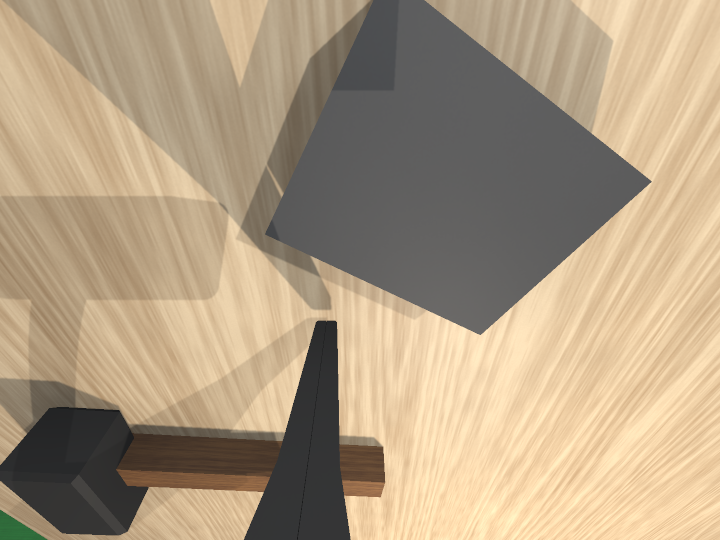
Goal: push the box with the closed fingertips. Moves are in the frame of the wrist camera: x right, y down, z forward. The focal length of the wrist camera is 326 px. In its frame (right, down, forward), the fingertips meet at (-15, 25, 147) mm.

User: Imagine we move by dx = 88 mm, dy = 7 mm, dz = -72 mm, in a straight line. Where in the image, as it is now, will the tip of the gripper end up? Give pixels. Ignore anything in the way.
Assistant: (678, 408)

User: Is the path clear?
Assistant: Yes.
